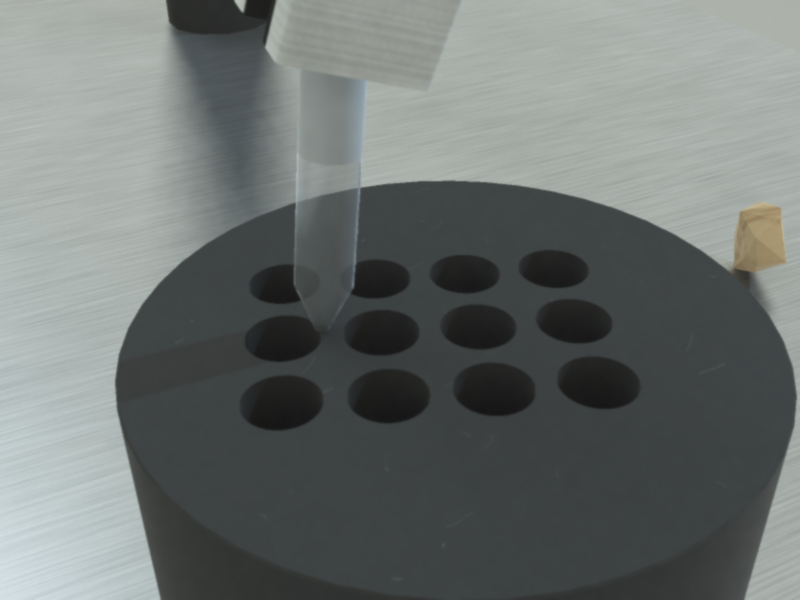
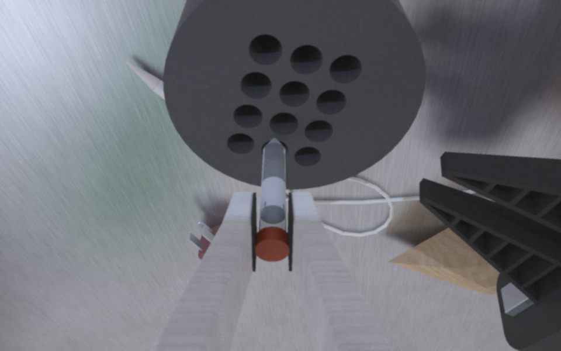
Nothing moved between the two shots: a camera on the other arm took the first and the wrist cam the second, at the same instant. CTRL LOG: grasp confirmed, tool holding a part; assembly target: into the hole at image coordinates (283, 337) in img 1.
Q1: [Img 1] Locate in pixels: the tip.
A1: x=321, y=328

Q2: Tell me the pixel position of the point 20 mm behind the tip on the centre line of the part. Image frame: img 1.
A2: x=326, y=225

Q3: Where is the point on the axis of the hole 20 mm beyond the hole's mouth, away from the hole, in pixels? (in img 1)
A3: x=273, y=236

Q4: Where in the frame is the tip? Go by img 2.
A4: x=274, y=140

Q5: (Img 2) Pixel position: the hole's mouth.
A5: x=274, y=150

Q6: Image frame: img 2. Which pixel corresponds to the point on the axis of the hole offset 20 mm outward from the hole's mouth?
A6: x=274, y=180

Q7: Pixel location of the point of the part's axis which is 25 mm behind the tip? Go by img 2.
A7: x=273, y=174

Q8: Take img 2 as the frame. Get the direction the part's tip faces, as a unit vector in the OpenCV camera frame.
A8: [0.00, -0.64, 0.77]

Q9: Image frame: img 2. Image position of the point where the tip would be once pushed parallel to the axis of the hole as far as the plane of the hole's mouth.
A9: x=274, y=139

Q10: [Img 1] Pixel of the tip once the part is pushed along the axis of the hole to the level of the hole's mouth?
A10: x=321, y=329

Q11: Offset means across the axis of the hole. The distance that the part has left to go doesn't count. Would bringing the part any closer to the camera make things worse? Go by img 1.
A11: No

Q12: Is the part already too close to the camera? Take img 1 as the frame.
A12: No

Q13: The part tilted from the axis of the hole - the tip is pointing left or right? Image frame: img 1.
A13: left

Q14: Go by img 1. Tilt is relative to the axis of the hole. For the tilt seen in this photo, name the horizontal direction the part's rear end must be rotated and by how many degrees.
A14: Left, 6°

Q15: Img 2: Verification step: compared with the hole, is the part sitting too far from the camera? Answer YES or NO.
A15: NO

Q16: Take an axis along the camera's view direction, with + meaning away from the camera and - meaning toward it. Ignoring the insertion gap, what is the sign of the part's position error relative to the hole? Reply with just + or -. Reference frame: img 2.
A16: -
